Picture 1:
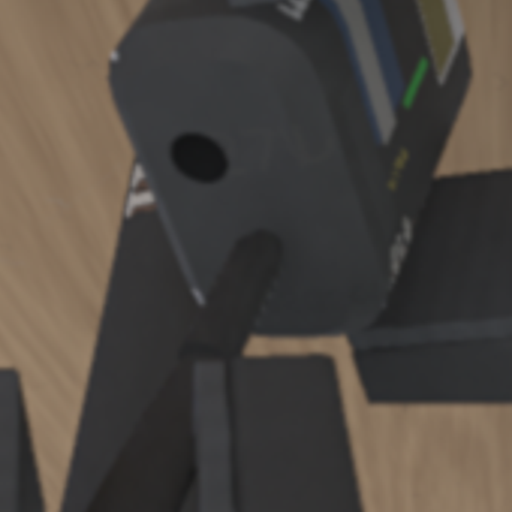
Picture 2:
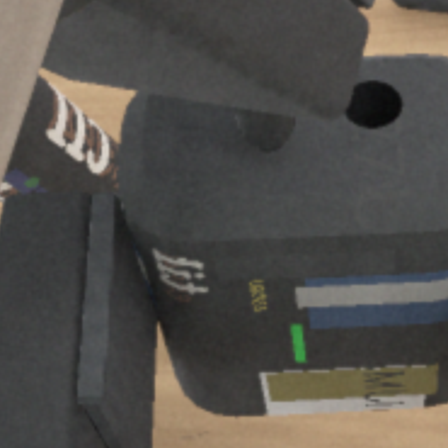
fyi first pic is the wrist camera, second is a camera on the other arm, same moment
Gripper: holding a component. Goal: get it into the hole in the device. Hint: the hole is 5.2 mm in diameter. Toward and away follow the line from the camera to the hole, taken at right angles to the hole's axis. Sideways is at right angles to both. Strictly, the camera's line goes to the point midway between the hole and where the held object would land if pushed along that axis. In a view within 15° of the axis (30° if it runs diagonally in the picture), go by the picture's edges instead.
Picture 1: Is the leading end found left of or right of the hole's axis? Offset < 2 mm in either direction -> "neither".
Right
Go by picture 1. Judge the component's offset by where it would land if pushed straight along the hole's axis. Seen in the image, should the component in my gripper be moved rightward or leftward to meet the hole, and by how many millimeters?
Leftward, 8 mm
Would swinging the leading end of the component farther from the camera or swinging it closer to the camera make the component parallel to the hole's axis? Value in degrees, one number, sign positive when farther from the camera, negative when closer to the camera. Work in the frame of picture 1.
3
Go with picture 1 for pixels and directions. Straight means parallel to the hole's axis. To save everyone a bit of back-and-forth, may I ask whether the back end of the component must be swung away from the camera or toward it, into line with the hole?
Toward
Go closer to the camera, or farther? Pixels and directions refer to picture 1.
Closer.
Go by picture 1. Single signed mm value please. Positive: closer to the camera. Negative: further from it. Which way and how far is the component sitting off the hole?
-4
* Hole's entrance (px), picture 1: (199, 158)
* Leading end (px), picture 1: (266, 241)
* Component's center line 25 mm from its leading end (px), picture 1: (156, 462)
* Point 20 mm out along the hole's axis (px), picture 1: (107, 317)
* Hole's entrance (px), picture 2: (372, 104)
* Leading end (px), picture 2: (270, 138)
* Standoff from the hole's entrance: 0 mm
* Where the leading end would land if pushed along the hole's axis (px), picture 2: (270, 140)
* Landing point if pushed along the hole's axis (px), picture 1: (266, 239)
